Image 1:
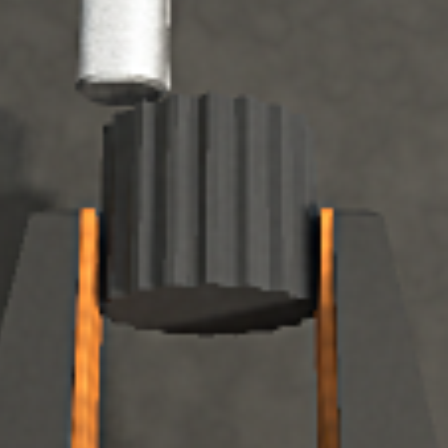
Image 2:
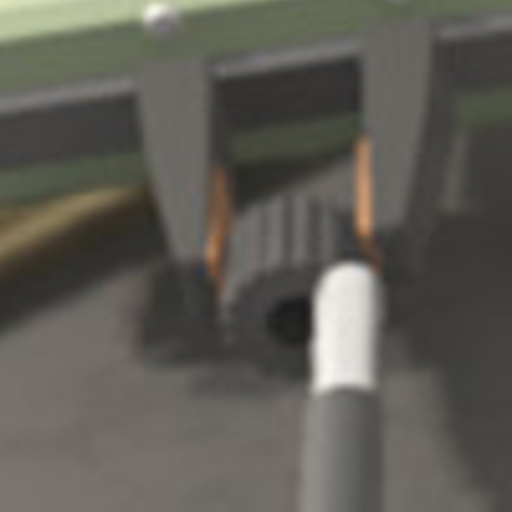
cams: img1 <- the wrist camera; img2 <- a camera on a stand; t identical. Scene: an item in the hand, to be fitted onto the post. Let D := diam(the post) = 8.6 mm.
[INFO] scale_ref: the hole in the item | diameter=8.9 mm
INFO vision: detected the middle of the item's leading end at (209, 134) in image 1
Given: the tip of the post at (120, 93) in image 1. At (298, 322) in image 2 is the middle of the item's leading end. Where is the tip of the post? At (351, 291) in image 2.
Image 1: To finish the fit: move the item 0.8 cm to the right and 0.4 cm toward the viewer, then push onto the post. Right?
No. That move goes the wrong way. Tilt the item's back end 4 degrees away from the viewer, pivoting on its leading end. Move the item 0.8 cm to the left and 0.4 cm toward the viewer. Then guide it straight on.
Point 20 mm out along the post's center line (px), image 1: (112, 304)
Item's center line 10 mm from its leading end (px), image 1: (208, 233)
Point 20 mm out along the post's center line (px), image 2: (354, 221)
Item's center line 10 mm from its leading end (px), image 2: (299, 283)
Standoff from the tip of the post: 0.2 cm
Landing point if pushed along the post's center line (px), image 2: (298, 330)
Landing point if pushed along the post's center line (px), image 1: (209, 111)
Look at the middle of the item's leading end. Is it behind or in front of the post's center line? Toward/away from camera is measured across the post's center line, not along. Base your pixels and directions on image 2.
Behind
